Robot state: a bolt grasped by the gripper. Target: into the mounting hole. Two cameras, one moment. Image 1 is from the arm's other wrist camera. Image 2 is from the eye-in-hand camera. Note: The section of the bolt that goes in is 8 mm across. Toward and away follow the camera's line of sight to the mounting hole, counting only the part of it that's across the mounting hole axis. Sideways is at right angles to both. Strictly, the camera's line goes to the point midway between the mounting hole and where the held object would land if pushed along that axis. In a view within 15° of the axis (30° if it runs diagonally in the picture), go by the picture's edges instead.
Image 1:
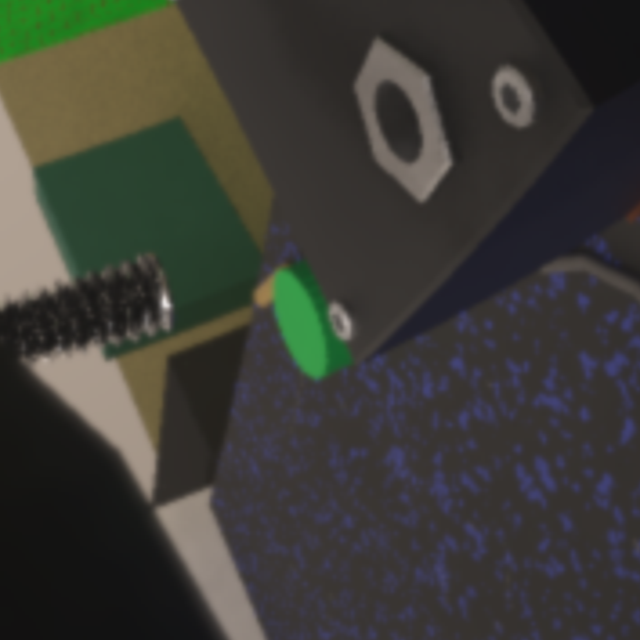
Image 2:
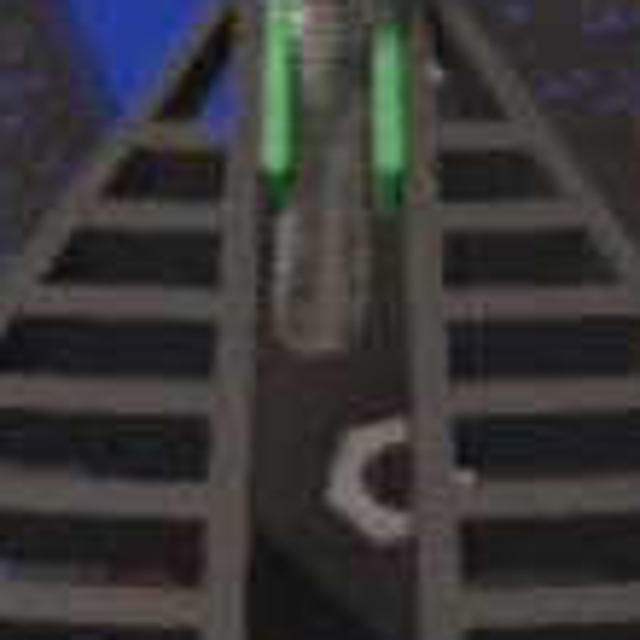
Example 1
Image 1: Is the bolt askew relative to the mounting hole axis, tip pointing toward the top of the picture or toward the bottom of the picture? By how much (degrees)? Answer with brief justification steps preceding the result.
Tip at x=162, y=290
10 mm back along its center line: x=60, y=320
If it were straight, that would be at x=62, y=326
The difference has a component of 6.4 px toward the top of the picture
At about 10.45 px/mm, that's 6.4 / 10.45 = 0.6 mm
Its back end leans asin(0.6 / 10) = 3° that way, so its tip points toward the bottom of the picture
Answer: down, 3°

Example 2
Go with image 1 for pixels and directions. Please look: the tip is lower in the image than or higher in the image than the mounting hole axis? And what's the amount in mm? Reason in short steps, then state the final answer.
Tip at x=162, y=290, mounting hole at x=397, y=122
Gap along the axis ≈ 25.6 mm
Pushed straight in, it lands at x=391, y=192
Its miss has a component of 61.4 px toward the bottom of the picture
Scale that way ≈ 10.09 px/mm
Offset = 61.4 / 10.09 = 6.1 mm
Answer: lower, 6.1 mm

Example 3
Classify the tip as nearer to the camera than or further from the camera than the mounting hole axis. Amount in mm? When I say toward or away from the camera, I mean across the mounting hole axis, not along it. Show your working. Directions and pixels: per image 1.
Image 1: tip at x=162, y=290, mounting hole at x=397, y=122
Image 2: tip at x=318, y=324, mounting hole at x=402, y=476
Let g be the gap along the axis, d the offset away from image 1's camera, and s the offset downward in image 1
s ≈ 6.1 mm
In image 1 it looks 25.7 mm out along the axis: 0.89 g + 0.47 d - 0.02 s = 25.7
In image 2 it looks -8.8 mm across the axis (right is positive): -0.53 d - 0.85 s = -8.8
Solving: g = 25.4 mm, d = 6.8 mm
Answer: further, 6.8 mm
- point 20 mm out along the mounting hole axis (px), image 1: x=214, y=200
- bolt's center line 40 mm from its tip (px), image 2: x=332, y=17
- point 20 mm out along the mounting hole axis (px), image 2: x=409, y=383
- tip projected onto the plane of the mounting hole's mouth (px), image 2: x=320, y=450
